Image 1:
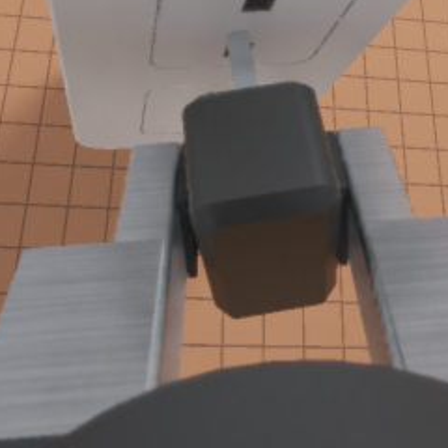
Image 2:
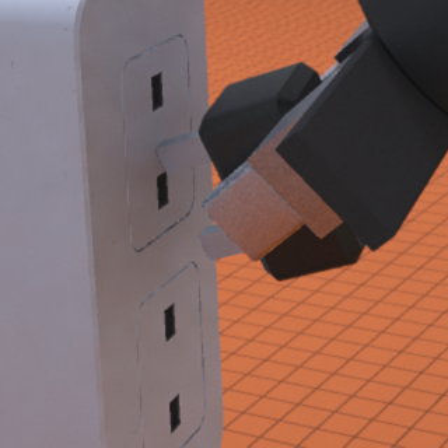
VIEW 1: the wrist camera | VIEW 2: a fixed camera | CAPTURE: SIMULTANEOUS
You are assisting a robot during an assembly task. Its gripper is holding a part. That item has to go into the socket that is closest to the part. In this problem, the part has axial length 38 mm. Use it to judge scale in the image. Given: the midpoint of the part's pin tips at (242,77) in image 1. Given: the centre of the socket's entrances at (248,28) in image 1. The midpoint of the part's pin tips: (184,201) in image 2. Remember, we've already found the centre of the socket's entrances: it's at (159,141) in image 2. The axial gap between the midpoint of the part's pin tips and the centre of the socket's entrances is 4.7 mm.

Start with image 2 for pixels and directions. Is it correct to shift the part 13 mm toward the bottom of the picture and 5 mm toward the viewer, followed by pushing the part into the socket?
Not yet. That move goes the wrong way. Swing the part's rear end 18° toward the bottom of the picture and 7° away from the viewer, pivoting on its leading end. Roll it 12° clockwise, as seen from its rear end. Move the part 13 mm toward the top of the picture and 5 mm toward the viewer. Then guide it straight in.
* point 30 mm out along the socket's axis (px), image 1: (266,201)
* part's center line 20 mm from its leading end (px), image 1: (257,169)
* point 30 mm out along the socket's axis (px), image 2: (291,151)
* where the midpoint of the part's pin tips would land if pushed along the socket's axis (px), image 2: (164,199)
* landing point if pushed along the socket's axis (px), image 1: (240,54)

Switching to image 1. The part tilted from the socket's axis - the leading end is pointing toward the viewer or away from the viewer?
away

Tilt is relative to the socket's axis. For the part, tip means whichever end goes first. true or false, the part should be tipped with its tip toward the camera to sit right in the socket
true
